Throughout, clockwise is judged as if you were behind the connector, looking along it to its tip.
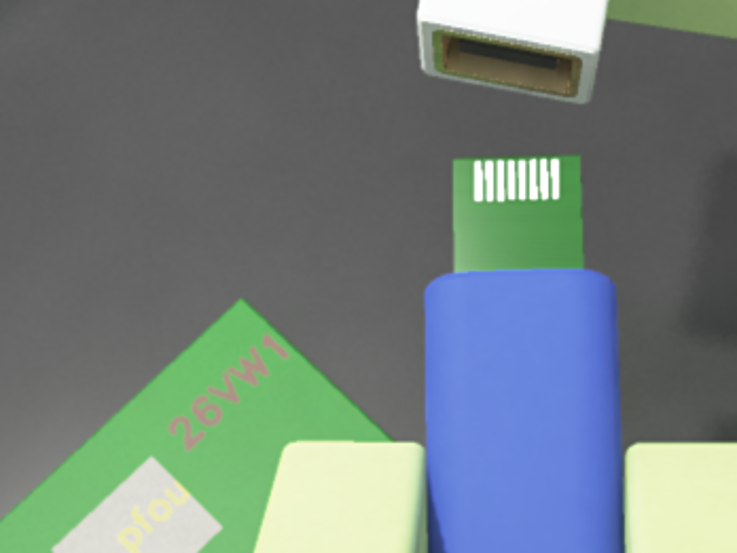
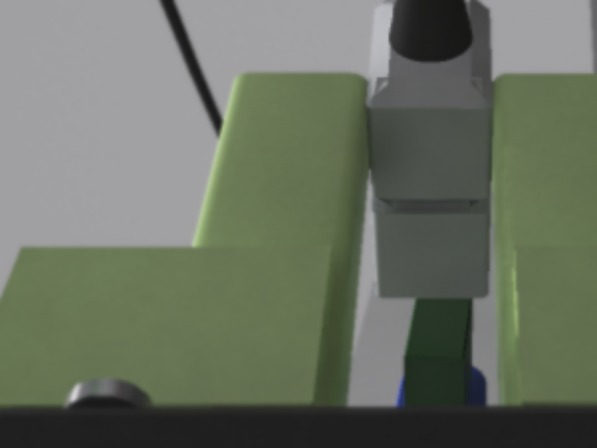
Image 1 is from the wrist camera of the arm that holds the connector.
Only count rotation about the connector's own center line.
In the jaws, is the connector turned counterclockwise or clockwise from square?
Counterclockwise
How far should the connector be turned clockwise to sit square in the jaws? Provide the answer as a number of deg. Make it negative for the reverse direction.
+2
